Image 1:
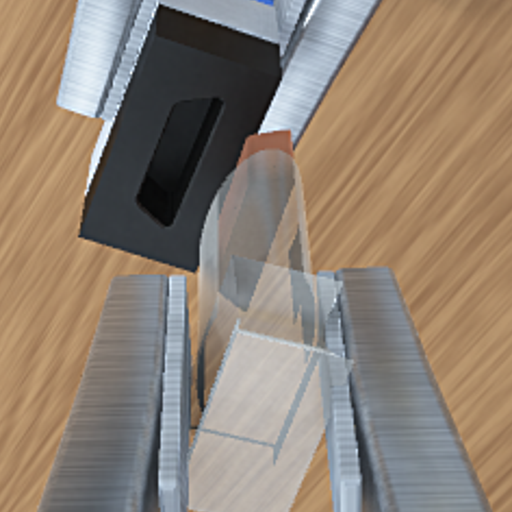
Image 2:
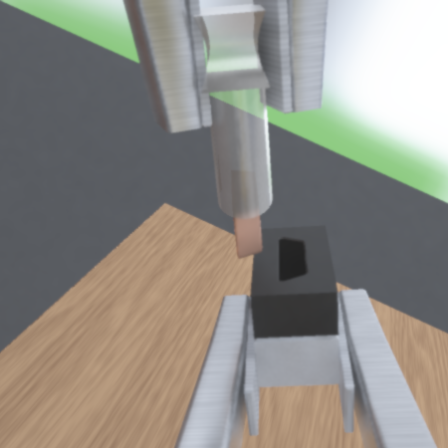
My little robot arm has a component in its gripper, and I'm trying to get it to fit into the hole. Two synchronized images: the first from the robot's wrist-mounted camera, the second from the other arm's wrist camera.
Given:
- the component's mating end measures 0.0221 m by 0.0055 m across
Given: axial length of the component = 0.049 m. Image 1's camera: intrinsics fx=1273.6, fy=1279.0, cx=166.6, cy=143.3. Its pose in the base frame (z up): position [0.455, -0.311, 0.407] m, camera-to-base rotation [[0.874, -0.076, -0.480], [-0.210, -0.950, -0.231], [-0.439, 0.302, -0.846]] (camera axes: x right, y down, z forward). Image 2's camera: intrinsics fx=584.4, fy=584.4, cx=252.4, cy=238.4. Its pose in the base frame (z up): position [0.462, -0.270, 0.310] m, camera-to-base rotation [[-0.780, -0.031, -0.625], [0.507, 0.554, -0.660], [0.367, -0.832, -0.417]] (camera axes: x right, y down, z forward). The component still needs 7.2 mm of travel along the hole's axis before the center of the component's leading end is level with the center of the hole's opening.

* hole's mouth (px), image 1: [176, 160]
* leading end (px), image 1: [248, 189]
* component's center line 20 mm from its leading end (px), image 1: [252, 273]
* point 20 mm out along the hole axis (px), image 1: [172, 238]
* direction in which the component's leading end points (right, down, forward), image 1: [0.04, -0.50, 0.87]
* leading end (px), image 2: [248, 237]
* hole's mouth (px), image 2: [291, 256]
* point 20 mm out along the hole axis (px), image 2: [287, 177]
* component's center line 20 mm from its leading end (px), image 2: [241, 153]
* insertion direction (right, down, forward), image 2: [0.08, 0.91, 0.42]
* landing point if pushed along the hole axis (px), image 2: [250, 265]
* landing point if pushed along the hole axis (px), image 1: [247, 162]
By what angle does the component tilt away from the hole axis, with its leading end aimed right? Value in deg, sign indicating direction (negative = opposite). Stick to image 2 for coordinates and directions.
0
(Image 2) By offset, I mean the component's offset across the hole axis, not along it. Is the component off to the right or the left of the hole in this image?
The left
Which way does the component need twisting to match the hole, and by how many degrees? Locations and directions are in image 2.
Clockwise, 4°
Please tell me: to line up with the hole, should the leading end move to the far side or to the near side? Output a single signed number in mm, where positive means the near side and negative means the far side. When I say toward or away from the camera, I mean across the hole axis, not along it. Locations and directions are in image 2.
-3.0
